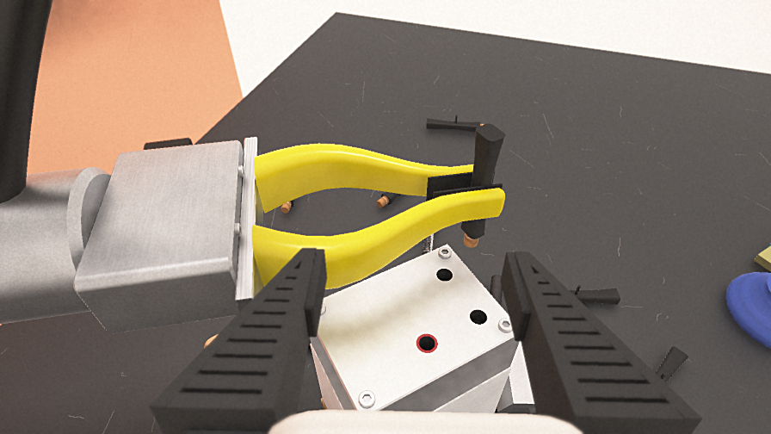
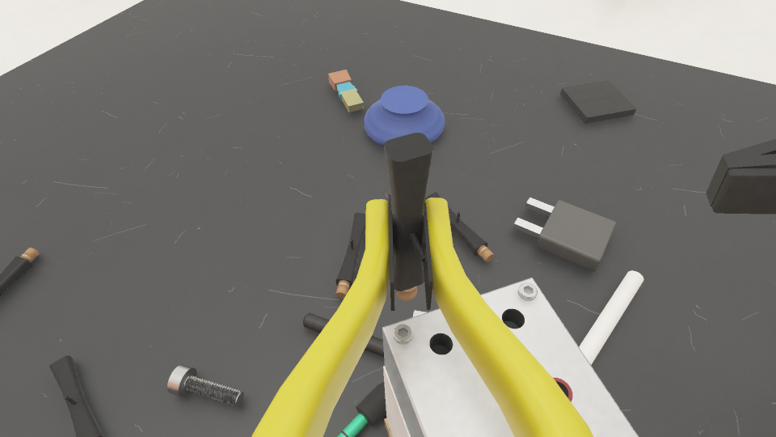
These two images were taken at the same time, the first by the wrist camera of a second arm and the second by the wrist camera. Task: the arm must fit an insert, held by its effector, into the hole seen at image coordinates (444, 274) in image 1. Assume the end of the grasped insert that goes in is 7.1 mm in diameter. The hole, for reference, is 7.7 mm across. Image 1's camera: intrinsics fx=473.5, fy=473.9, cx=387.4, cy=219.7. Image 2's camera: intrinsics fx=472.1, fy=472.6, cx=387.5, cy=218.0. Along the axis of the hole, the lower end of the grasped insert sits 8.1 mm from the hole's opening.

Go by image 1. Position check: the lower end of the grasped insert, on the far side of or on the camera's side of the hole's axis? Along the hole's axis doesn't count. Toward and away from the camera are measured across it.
far side

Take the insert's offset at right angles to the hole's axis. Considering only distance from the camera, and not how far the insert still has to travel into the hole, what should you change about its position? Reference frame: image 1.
Move it closer to the camera

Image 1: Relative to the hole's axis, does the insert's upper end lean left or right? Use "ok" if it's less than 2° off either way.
ok
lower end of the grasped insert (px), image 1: (470, 242)
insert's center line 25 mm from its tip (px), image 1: (477, 205)
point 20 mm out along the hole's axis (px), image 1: (448, 246)
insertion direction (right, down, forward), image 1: [0.00, 0.70, 0.71]
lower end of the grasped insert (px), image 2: (406, 292)
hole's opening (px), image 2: (441, 343)
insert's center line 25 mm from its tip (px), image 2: (407, 247)
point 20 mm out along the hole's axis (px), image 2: (445, 313)
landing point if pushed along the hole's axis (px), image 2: (406, 304)
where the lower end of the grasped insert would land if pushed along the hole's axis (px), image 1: (468, 253)

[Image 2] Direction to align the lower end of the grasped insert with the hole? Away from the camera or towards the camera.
towards

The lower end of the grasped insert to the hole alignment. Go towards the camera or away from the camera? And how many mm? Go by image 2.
13.7 mm towards

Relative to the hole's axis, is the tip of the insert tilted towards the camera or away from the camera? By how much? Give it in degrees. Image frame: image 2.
0°
